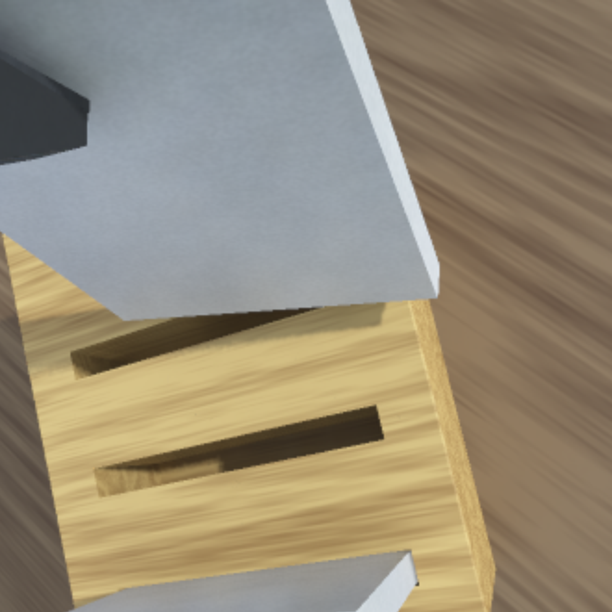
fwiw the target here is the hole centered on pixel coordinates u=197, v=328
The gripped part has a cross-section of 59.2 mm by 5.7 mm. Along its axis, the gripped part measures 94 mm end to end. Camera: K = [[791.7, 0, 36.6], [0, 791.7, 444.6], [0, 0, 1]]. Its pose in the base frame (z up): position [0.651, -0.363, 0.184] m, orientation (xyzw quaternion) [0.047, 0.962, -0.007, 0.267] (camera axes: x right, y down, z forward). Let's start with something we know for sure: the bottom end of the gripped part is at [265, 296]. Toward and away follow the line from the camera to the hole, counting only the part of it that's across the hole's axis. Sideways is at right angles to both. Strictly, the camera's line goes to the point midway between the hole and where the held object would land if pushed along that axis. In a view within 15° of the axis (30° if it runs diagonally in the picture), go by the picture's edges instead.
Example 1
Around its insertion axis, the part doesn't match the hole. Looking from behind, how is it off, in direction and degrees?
Clockwise by 14°
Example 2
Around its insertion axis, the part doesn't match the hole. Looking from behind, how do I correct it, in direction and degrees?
Counter-clockwise by 14°
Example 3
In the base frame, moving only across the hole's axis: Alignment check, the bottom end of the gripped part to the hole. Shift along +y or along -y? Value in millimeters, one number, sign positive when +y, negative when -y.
2.4
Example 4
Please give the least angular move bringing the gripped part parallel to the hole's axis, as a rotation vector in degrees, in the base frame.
[-12, -2, 0]
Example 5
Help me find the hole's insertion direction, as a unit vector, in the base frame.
[0.00, 0.00, -1.00]
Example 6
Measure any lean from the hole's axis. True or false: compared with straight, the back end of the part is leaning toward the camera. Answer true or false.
false
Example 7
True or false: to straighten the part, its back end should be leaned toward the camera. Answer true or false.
true
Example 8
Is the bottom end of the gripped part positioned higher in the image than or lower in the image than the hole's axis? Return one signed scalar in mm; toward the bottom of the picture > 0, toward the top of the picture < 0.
-10.7
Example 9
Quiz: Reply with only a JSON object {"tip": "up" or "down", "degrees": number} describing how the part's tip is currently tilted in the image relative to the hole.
{"tip": "down", "degrees": 10}
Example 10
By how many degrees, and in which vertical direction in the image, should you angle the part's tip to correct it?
10° up
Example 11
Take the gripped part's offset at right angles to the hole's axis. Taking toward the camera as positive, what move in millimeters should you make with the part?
-12.4 mm
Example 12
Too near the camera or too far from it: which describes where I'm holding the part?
Too near the camera.
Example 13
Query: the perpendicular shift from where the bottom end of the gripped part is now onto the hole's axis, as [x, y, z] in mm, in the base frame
[16.2, 2.4, 0.0]
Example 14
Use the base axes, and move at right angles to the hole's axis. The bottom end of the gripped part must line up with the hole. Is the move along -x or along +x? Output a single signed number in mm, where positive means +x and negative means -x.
16.2
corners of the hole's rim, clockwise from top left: [70, 352], [343, 265], [351, 298], [75, 380]
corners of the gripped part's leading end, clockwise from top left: [127, 295], [439, 266], [438, 298], [124, 321]
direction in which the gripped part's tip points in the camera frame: [0.54, 0.20, 0.81]
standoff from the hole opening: 6.7 mm
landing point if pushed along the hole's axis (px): [274, 301]
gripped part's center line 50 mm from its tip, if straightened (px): [166, 242]
